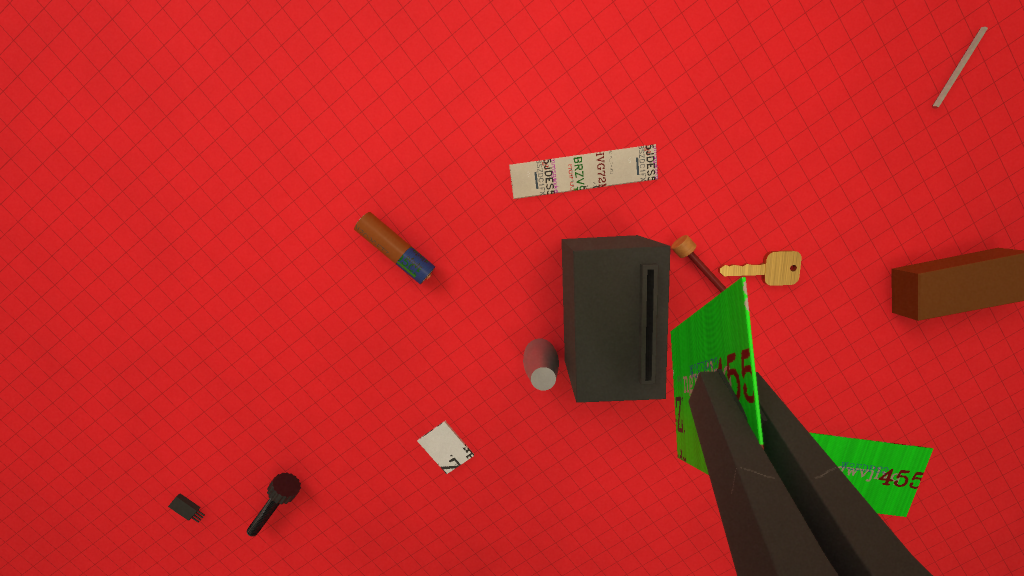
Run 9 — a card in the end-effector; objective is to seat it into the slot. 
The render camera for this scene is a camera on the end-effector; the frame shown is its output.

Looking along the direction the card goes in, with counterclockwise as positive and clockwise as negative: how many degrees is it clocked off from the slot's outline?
-3°
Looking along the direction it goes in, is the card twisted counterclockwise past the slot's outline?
No.
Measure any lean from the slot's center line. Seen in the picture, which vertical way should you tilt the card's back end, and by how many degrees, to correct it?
Down, 28°
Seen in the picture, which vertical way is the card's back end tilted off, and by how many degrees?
Up, 28°
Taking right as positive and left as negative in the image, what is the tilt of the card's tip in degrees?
8°
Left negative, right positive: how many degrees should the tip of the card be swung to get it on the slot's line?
-8°
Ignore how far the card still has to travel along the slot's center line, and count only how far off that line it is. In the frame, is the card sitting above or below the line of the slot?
Below
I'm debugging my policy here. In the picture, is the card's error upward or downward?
Downward
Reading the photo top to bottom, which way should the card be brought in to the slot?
Toward the top
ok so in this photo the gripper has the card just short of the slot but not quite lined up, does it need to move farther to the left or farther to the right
farther to the left
